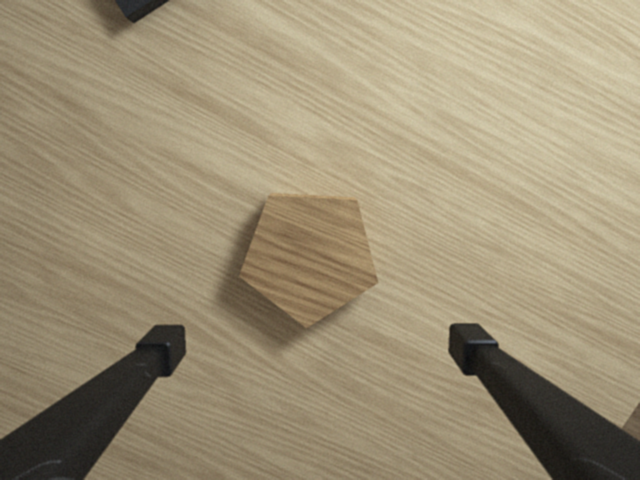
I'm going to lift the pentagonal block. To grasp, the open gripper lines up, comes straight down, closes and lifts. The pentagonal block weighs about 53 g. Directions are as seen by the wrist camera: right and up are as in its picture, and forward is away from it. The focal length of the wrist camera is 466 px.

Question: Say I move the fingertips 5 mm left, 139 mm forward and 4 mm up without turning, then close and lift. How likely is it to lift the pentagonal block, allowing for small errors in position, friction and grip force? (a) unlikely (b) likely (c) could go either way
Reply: a

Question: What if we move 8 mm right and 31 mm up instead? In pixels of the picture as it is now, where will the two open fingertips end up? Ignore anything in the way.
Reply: (211, 242) and (473, 241)

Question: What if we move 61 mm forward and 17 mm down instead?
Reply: (225, 349) and (410, 348)
